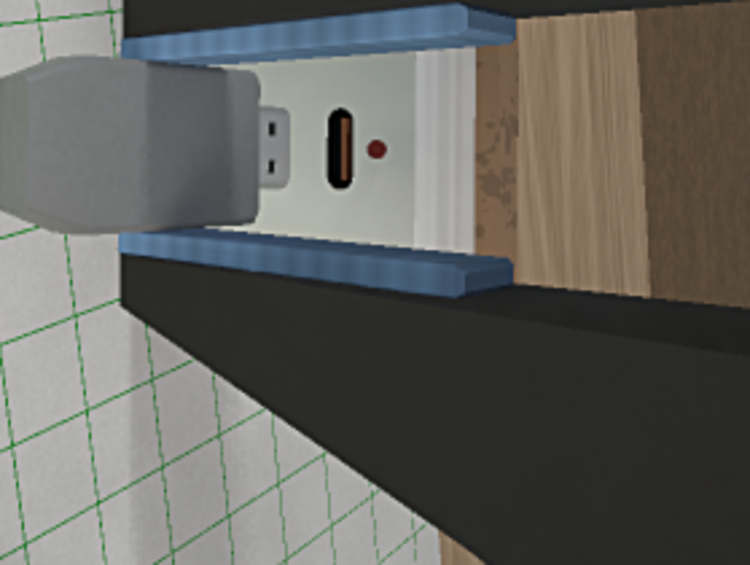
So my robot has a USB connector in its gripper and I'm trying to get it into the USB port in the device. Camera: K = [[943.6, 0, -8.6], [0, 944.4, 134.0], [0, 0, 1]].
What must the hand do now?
It's lined up and straight, so guide it straight in.
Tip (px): (280,148)
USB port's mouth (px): (340,149)
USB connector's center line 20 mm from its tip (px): (145,146)
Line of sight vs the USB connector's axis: 35°
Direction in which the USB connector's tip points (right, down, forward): [0.79, 0.02, 0.62]
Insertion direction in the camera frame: [0.79, 0.02, 0.62]
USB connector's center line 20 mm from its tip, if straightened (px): (145,146)
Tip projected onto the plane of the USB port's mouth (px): (339,148)
